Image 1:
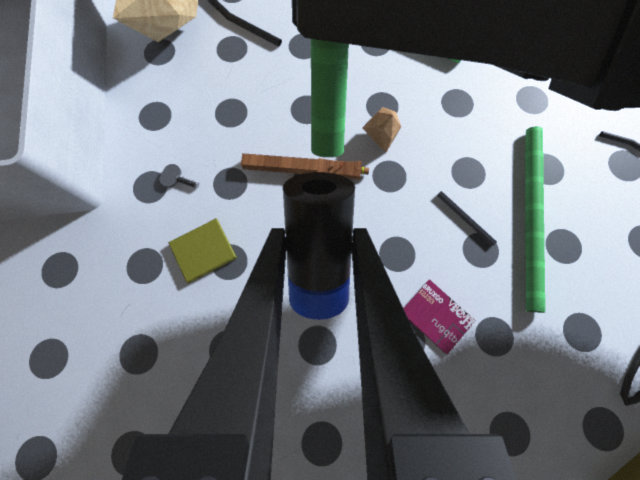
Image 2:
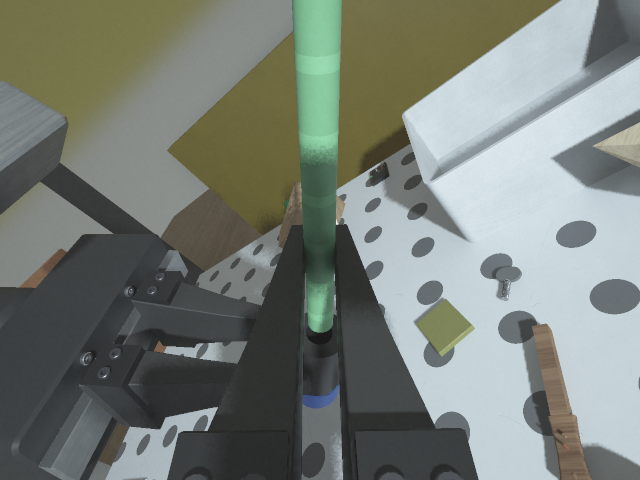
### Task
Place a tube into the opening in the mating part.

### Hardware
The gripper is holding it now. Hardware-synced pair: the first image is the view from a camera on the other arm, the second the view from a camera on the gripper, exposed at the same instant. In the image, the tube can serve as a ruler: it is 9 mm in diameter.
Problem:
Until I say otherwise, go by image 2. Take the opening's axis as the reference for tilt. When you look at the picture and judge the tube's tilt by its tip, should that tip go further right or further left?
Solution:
The tip should go further left.
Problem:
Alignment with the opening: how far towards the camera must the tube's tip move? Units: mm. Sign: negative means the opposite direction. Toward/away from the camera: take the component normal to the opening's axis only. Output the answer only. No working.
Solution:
-2.4
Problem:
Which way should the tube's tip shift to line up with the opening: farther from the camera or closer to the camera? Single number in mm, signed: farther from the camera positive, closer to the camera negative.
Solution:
2.4
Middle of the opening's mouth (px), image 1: [318, 186]
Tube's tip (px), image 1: [327, 150]
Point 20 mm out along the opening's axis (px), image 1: [318, 117]
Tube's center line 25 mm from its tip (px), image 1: [329, 52]
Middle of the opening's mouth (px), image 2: [319, 332]
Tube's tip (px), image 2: [320, 321]
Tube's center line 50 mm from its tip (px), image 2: [319, 214]
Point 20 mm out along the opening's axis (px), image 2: [321, 300]
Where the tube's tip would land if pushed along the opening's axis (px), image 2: [319, 338]
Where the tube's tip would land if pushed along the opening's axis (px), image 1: [327, 186]
